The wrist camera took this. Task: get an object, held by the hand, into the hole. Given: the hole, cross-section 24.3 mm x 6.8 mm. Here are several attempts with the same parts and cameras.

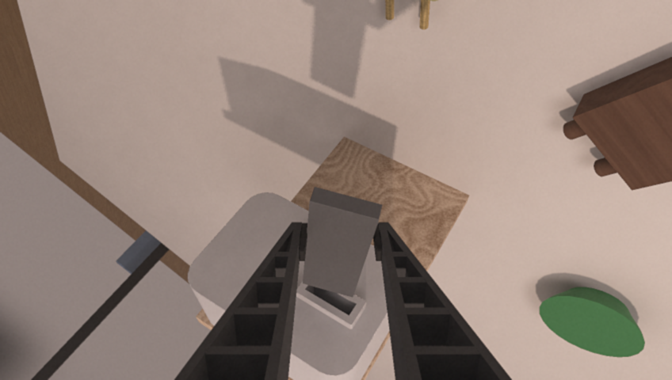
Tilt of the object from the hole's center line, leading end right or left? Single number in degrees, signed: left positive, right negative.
4.9
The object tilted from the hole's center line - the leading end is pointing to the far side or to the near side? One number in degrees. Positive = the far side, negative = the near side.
3.8
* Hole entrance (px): x=330, y=296
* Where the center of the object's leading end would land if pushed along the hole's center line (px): x=329, y=290

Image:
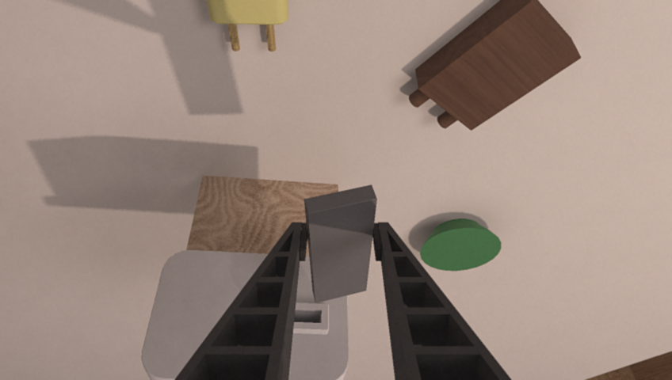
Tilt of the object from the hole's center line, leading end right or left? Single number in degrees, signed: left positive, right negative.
-5.6
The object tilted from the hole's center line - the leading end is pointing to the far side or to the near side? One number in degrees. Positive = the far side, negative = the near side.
4.4
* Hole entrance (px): x=296, y=315
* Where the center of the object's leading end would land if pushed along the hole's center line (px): x=334, y=312

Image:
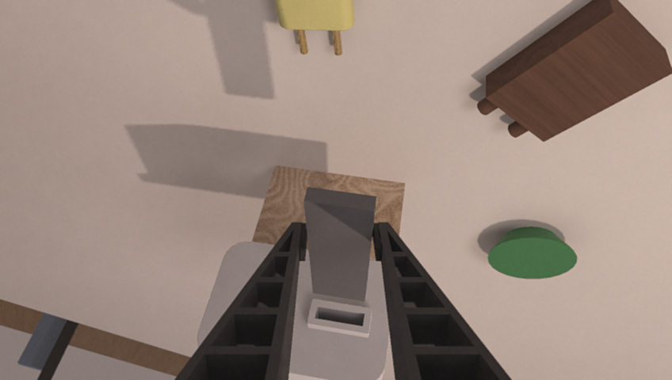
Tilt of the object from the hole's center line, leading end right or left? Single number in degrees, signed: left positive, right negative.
-0.2
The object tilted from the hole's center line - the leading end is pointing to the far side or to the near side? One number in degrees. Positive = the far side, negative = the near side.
-0.1
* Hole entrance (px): x=339, y=315
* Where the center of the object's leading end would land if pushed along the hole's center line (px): x=339, y=315

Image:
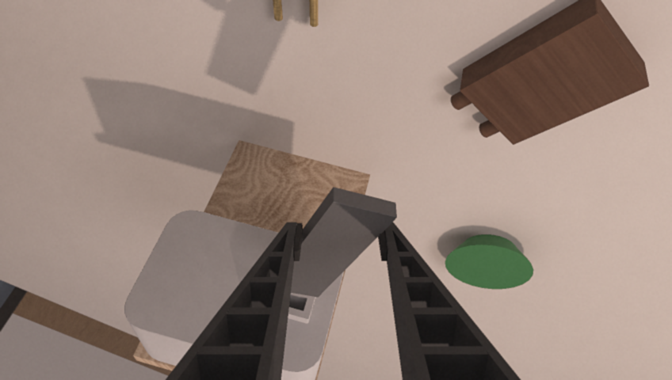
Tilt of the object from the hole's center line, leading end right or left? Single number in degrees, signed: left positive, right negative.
16.8
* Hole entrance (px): x=280, y=297
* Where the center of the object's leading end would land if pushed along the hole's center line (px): x=292, y=301

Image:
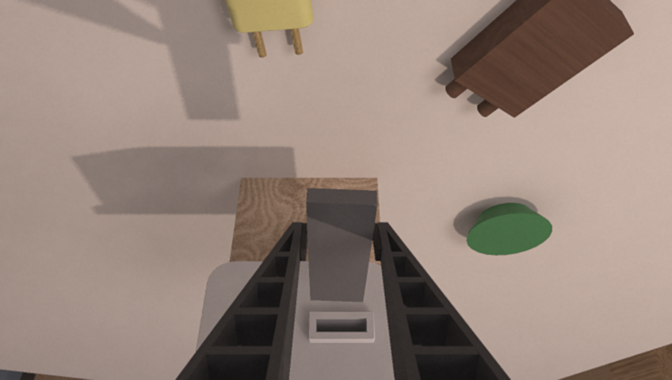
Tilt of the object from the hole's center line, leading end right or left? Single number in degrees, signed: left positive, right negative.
1.2
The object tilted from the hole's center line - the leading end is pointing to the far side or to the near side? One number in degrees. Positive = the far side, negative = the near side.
-2.4
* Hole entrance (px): x=341, y=325
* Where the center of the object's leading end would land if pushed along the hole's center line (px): x=336, y=313

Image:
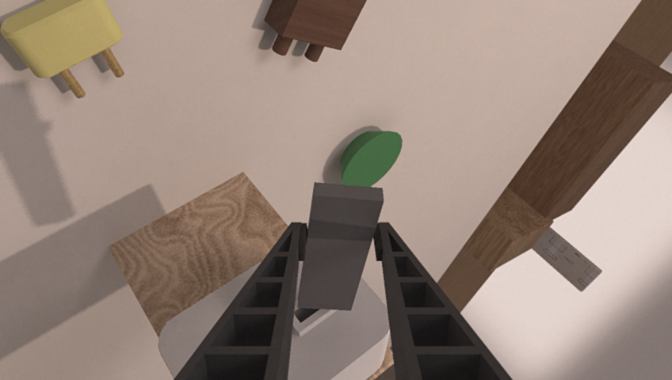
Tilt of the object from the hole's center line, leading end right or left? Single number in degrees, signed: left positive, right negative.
8.4
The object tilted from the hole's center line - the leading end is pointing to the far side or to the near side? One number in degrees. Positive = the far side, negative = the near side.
-6.2
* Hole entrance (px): x=317, y=302
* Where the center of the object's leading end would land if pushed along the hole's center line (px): x=324, y=310

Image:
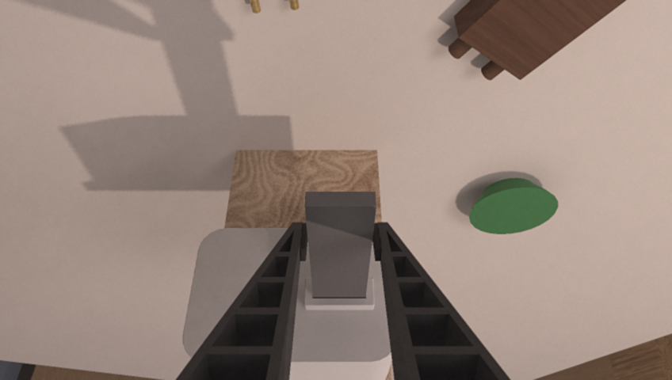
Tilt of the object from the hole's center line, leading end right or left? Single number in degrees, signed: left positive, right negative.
0.0
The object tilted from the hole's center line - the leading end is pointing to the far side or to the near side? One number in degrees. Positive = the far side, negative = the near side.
0.0
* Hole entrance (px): x=339, y=291
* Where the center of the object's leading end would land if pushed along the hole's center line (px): x=339, y=291

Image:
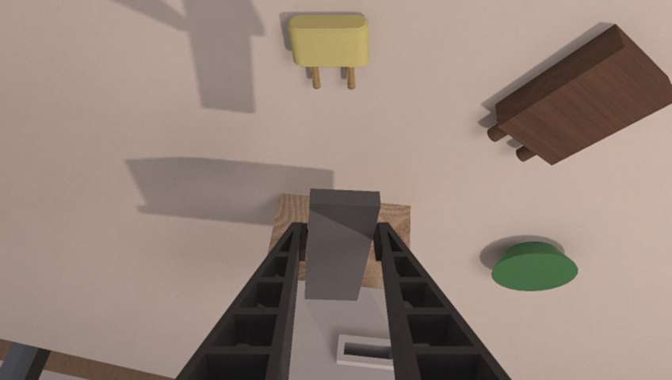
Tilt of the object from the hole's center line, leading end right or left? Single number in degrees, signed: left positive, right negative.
2.8
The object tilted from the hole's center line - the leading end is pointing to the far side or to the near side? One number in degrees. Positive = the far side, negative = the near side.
-1.6
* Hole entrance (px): x=368, y=350
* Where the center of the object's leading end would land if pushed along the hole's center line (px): x=330, y=326
